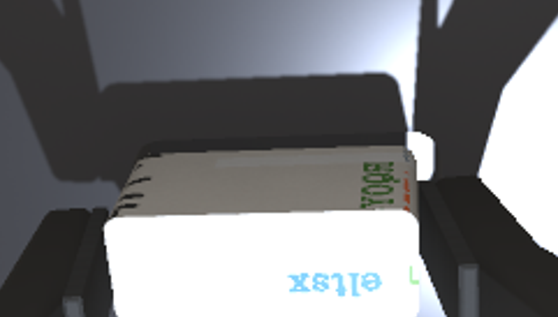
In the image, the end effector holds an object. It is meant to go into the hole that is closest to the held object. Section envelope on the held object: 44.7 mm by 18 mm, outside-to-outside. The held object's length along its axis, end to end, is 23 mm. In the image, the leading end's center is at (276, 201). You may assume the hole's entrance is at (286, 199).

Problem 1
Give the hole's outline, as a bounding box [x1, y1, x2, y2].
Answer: [129, 130, 441, 262]
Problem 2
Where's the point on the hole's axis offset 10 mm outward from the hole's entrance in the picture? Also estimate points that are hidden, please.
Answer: (281, 229)
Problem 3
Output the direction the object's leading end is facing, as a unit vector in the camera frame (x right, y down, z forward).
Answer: [0.12, -0.47, 0.87]
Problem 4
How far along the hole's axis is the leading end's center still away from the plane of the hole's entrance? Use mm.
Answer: 0 mm
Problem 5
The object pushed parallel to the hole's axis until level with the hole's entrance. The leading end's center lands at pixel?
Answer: (276, 200)
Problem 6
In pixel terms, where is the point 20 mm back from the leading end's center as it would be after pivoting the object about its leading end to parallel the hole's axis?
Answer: (263, 263)
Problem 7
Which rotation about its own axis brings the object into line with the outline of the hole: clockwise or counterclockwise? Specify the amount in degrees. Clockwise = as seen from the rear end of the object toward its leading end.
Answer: 0°
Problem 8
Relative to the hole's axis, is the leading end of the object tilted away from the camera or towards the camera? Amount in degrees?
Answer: Away, 2°
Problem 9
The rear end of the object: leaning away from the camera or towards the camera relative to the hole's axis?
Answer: Towards
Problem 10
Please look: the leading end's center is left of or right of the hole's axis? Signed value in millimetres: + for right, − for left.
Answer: -2
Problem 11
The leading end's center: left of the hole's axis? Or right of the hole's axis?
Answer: Left
